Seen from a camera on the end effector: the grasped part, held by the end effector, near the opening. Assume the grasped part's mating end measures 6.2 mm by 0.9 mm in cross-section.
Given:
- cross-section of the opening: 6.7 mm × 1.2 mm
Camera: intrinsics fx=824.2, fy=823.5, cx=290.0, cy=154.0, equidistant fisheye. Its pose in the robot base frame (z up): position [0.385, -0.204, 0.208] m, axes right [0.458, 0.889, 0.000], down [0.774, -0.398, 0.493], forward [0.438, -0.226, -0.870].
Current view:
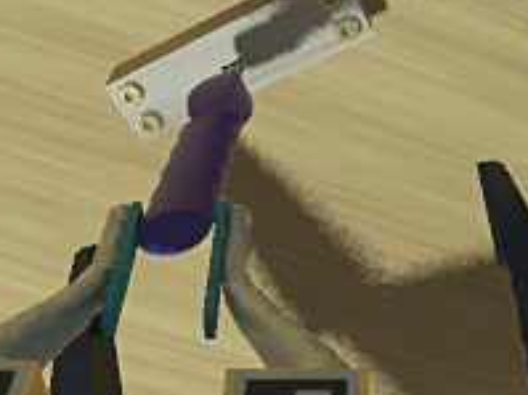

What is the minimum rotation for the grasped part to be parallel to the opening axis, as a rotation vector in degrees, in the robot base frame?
[-2, 5, 0]
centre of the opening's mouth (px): [231, 65]
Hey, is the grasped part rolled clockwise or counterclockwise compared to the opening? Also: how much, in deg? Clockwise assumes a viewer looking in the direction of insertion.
Can't tell exactly from this view: somewhere between 9° clockwise and 20° counterclockwise. A closer look or another angle would help.
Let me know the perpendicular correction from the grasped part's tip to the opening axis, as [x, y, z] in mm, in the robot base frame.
[0.0, -1.2, 0.0]
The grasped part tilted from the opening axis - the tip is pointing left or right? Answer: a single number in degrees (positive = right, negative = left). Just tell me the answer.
4
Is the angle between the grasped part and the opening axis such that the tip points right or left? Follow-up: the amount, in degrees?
4° right
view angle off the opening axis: 24°
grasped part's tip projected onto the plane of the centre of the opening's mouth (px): [235, 63]
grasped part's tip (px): [235, 64]
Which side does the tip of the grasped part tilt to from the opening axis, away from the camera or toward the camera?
away
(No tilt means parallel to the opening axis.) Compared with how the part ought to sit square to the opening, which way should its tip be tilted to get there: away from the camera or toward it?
Toward it
